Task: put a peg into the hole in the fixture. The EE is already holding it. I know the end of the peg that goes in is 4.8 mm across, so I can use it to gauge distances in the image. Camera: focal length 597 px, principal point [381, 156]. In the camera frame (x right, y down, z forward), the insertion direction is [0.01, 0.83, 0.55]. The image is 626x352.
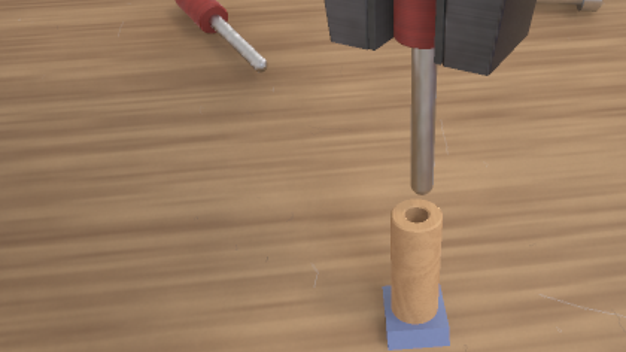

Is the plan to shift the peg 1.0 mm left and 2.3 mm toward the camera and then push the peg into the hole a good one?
Yes. It's already straight, so go ahead.
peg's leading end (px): [421, 192]
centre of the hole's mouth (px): [416, 213]
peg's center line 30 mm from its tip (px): [424, 60]
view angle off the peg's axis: 54°
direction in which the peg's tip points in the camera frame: [0.02, 0.85, 0.53]
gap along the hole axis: 3.8 mm
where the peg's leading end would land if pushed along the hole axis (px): [421, 207]
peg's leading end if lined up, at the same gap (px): [416, 199]
